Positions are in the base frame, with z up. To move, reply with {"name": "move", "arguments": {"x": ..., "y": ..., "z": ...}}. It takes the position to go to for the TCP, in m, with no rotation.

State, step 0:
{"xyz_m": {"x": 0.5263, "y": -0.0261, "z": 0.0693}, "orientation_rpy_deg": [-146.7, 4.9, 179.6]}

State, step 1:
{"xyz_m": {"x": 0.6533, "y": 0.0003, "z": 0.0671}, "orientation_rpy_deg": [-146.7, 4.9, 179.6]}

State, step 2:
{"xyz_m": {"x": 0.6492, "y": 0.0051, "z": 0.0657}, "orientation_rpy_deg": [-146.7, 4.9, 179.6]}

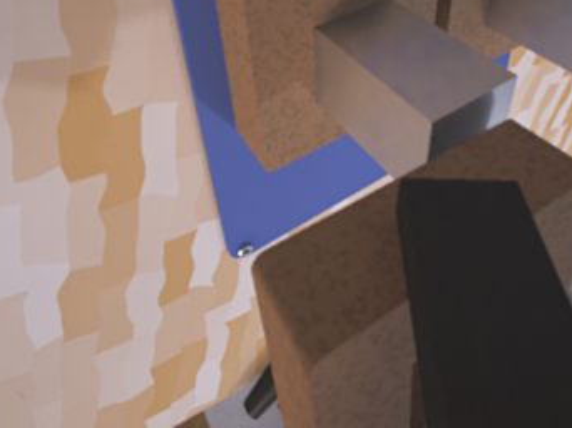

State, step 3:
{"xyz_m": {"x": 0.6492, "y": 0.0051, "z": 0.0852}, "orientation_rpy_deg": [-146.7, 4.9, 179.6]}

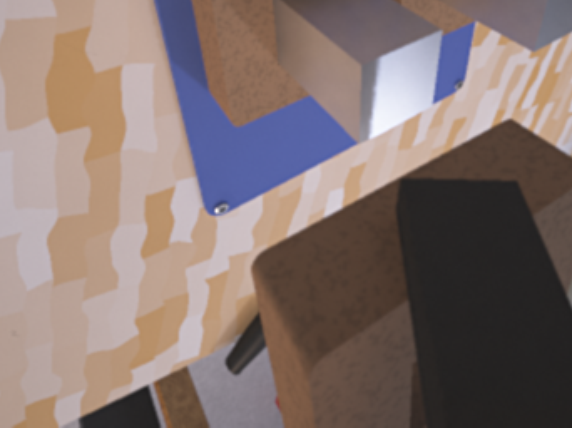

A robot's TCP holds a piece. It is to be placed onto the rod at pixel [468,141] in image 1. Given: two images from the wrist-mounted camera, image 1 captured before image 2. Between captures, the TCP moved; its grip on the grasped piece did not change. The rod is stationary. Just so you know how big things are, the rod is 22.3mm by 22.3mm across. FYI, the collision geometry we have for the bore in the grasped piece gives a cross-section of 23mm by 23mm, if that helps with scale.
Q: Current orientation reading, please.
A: [-146.7, 4.9, 179.6]

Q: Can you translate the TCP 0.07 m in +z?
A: {"name": "move", "arguments": {"x": 0.6492, "y": 0.0051, "z": 0.1552}}

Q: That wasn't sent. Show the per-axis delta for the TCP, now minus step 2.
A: {"x": 0.0000, "y": 0.0000, "z": 0.0195}
